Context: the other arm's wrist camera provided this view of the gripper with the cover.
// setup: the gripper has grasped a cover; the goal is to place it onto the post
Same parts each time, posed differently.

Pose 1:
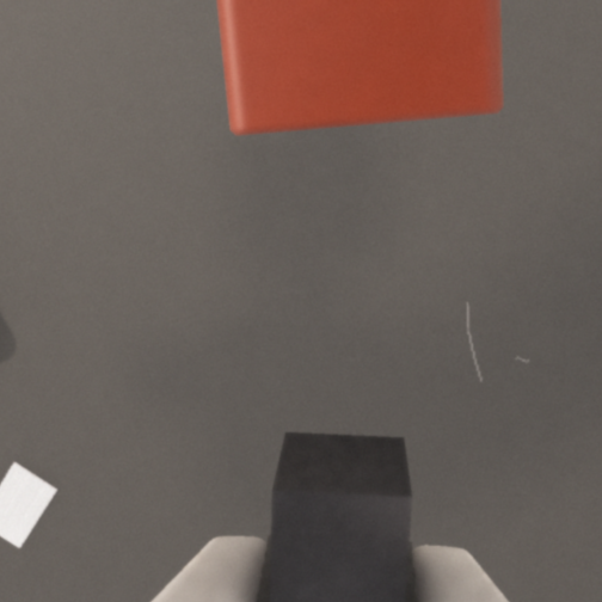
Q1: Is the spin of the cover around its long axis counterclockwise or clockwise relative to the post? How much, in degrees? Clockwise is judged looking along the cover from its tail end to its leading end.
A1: 1° clockwise
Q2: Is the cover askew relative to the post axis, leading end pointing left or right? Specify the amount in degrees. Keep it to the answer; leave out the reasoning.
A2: 7° right
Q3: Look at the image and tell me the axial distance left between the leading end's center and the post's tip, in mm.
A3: 27.4

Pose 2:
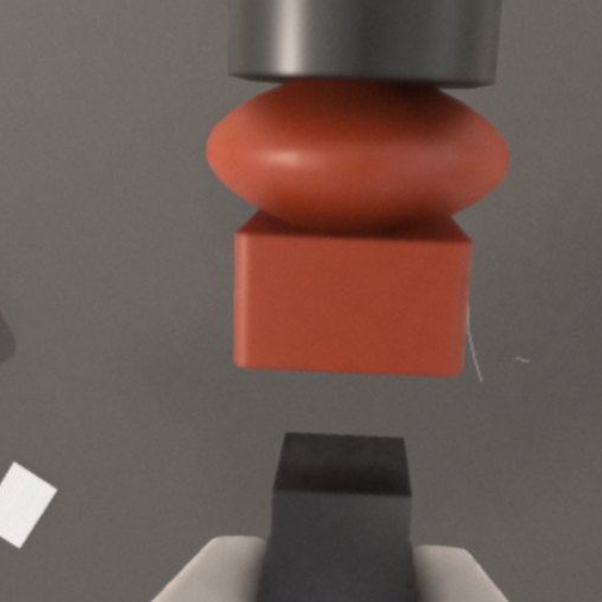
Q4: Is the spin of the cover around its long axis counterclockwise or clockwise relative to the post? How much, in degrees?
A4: 0°
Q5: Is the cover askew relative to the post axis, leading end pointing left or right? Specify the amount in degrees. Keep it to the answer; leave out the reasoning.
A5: 0°
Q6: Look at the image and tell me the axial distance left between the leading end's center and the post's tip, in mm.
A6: 10.2

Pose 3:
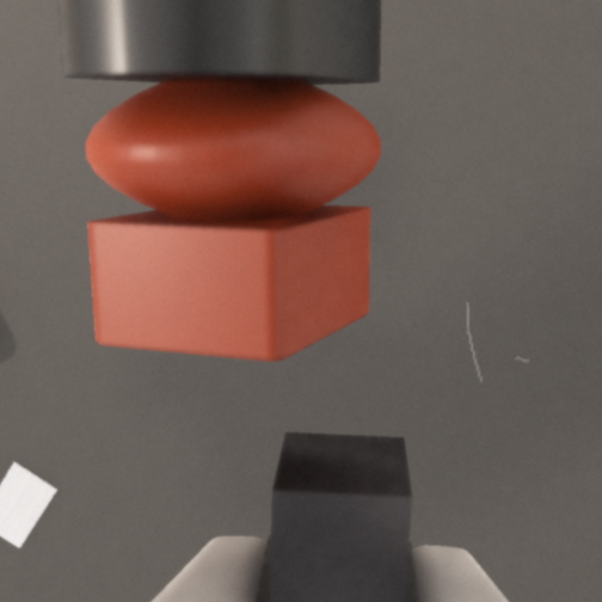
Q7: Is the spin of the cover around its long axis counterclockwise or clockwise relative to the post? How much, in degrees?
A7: 20° clockwise
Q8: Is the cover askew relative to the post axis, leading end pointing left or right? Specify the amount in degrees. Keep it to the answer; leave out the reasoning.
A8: 2° right
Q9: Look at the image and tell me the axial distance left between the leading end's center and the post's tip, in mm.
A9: 10.2

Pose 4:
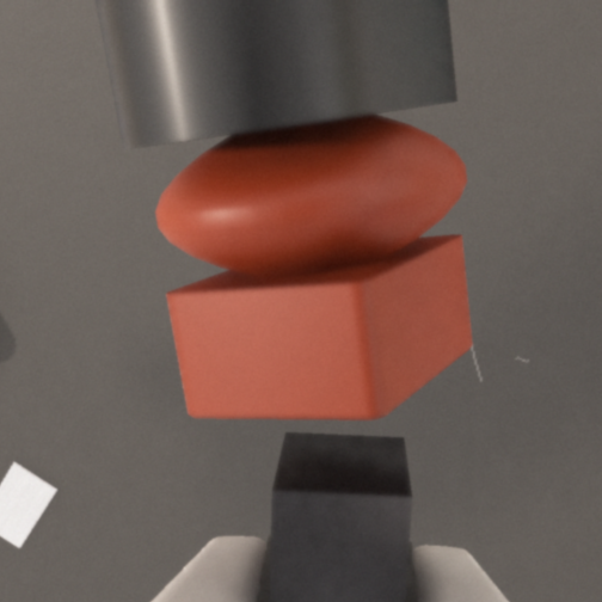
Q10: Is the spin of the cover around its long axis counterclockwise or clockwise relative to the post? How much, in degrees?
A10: 24° clockwise
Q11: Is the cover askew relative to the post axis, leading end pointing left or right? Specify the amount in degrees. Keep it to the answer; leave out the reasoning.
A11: 10° right
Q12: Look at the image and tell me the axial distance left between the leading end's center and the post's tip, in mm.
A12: 7.5

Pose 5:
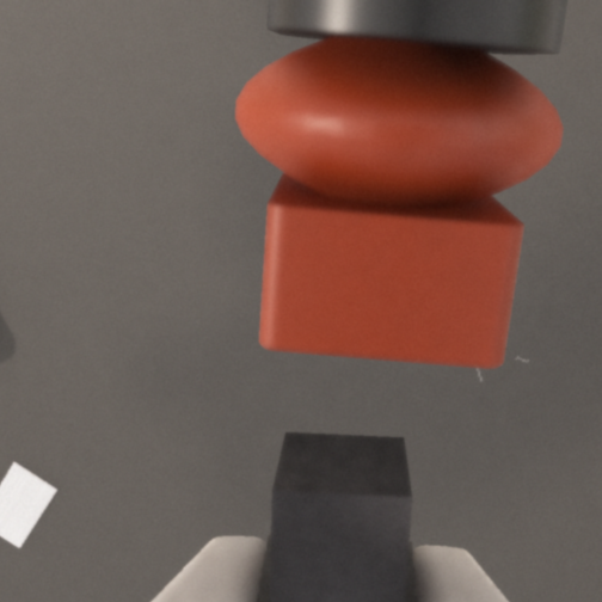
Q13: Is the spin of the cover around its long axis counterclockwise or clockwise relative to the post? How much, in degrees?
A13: 1° counterclockwise
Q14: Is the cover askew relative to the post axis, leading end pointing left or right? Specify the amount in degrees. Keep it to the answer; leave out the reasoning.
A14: 3° left
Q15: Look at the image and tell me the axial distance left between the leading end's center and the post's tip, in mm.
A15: 12.8

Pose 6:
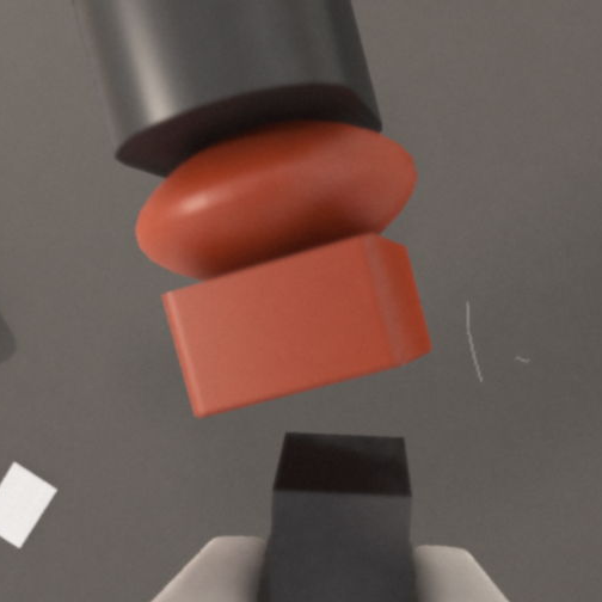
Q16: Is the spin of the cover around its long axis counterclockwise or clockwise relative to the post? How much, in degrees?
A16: 9° clockwise
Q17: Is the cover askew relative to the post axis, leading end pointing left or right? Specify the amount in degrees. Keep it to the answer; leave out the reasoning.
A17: 17° right
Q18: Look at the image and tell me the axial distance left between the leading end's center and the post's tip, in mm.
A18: 6.9

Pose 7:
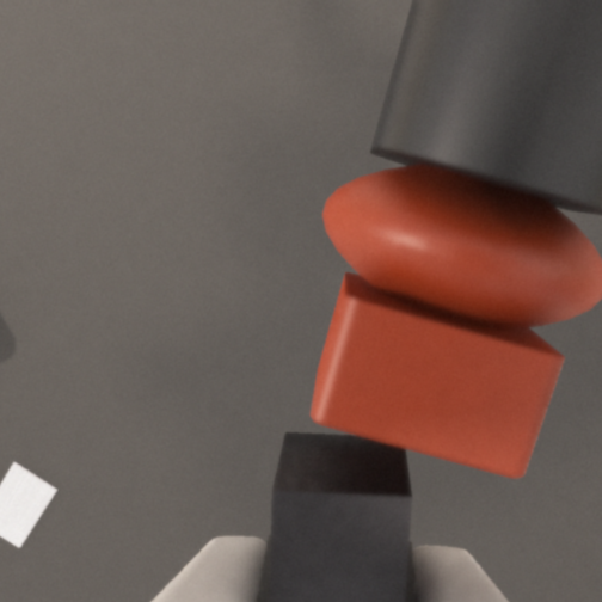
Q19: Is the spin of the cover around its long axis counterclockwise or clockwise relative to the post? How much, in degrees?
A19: 0°
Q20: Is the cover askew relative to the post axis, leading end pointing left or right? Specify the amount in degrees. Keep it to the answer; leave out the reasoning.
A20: 13° left
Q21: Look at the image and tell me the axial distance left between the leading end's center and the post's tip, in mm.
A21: 3.8
